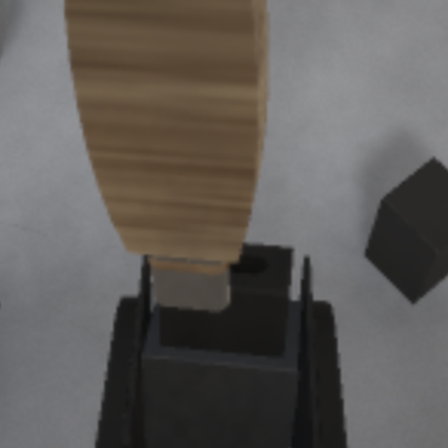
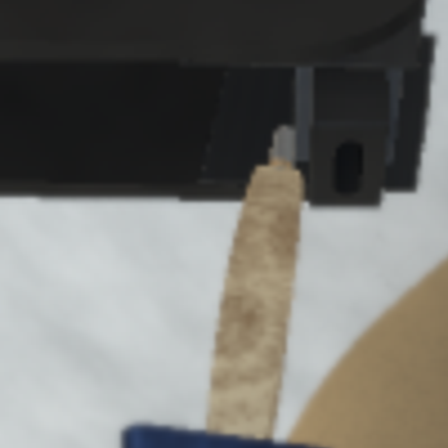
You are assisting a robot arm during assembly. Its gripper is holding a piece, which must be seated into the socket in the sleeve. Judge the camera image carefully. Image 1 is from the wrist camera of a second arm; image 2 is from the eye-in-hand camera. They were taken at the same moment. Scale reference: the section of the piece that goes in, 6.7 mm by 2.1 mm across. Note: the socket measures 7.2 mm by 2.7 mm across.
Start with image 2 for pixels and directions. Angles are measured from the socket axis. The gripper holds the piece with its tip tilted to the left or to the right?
The tip is tilted to the right.

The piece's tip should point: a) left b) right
a

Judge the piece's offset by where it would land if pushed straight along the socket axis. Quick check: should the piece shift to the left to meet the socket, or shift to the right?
It should shift to the right.

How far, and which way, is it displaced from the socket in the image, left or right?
6.0 mm left

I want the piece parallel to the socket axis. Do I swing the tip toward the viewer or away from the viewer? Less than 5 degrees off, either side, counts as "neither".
neither

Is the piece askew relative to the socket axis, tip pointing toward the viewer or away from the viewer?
Away

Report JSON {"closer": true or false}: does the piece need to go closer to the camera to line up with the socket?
{"closer": false}

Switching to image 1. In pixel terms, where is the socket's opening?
[228, 262]

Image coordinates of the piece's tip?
[191, 300]

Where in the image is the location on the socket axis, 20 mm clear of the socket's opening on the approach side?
[237, 64]

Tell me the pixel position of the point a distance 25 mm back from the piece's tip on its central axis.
[171, 50]

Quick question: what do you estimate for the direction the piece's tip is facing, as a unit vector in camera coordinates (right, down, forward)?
[0.04, 0.73, 0.68]

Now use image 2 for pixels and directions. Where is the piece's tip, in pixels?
[284, 152]

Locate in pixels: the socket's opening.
[348, 169]

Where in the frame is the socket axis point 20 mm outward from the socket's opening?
[351, 336]

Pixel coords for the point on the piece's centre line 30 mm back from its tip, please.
[243, 401]

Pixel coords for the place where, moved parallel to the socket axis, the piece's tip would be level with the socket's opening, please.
[284, 149]

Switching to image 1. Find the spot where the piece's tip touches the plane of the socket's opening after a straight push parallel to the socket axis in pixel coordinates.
[191, 303]
